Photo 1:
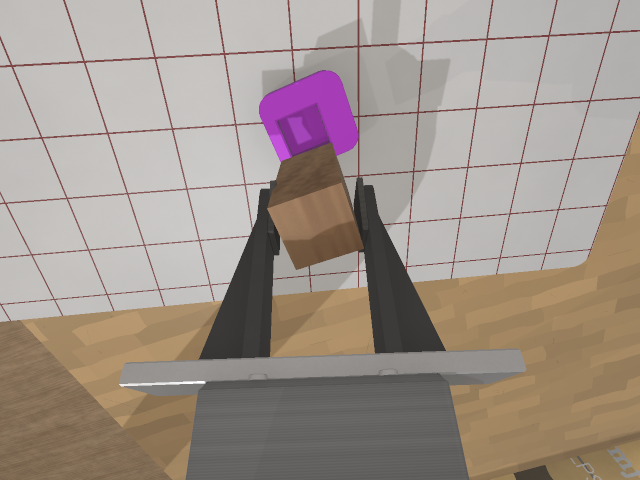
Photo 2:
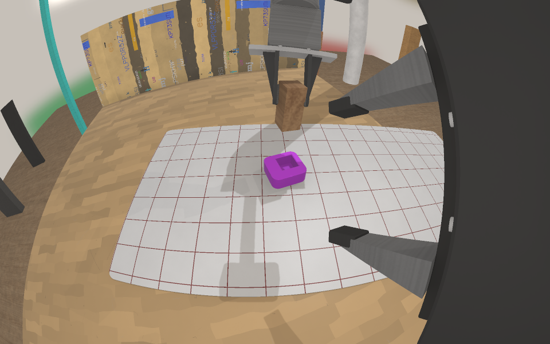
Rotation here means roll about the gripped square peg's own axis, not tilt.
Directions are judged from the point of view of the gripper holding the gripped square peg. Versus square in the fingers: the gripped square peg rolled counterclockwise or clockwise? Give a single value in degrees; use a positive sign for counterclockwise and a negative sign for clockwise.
18

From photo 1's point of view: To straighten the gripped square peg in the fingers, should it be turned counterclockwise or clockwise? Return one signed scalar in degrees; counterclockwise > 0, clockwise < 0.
-18

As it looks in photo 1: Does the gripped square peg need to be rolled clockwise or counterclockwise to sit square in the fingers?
clockwise
